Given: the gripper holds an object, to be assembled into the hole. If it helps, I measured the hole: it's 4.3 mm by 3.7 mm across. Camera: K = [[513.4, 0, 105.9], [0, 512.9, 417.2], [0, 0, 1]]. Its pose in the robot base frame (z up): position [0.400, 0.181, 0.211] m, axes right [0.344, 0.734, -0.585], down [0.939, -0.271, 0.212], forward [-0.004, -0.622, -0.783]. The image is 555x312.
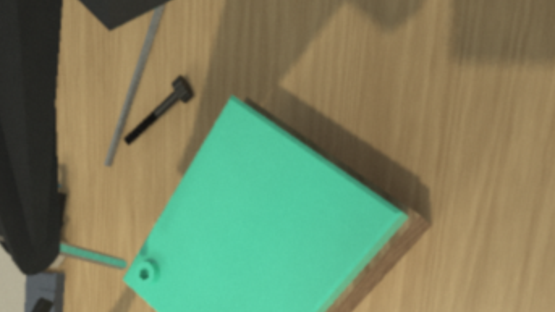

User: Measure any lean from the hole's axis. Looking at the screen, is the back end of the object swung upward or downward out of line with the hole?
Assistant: upward

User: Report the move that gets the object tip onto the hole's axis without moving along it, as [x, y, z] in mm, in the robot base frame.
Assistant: [3.3, 0.4, 0.0]

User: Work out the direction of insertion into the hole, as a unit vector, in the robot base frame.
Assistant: [0.00, 0.00, -1.00]

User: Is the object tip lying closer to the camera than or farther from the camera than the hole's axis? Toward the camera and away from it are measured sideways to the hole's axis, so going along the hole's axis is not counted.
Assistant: farther

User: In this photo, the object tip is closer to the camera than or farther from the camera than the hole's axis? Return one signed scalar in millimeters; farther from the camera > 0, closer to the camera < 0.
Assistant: +2

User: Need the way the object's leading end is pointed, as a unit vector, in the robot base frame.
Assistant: [0.07, -0.10, -0.99]

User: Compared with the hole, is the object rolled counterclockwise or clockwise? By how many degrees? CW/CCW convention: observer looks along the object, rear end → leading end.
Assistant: Unclear from this view: somewhere between 22° clockwise and 20° counterclockwise. I'd look again from closer, or from another side.

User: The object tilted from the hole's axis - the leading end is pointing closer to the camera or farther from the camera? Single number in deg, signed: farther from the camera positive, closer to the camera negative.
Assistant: +3
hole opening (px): [144, 273]
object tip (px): [123, 264]
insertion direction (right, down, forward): [0.59, -0.21, 0.78]
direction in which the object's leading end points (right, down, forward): [0.53, -0.12, 0.84]
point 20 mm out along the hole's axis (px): [110, 273]
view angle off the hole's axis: 32°
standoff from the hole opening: 10 mm
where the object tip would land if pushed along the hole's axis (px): [139, 265]
